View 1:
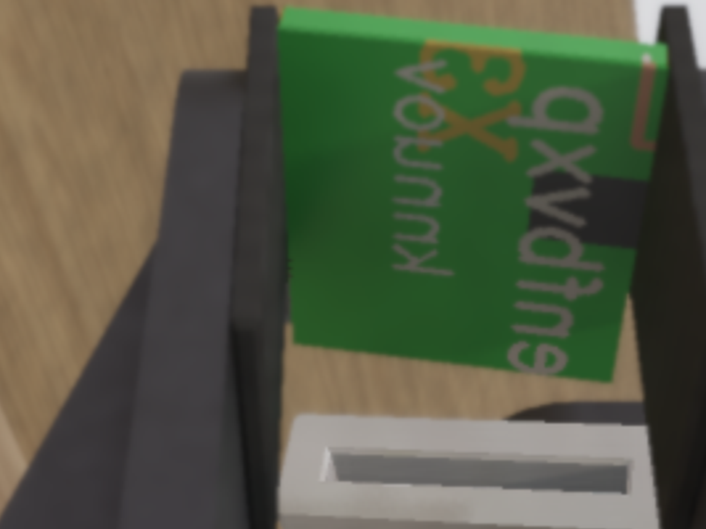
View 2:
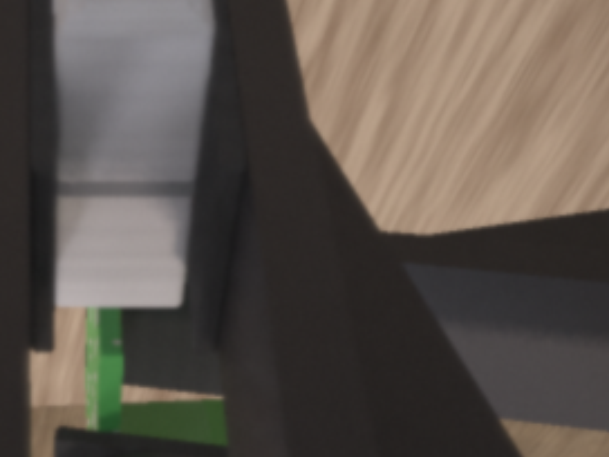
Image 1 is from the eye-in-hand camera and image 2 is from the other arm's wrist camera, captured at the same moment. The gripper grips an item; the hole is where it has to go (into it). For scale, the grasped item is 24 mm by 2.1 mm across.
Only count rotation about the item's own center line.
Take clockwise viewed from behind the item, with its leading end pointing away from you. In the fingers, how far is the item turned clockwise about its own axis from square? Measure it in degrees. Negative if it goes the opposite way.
9
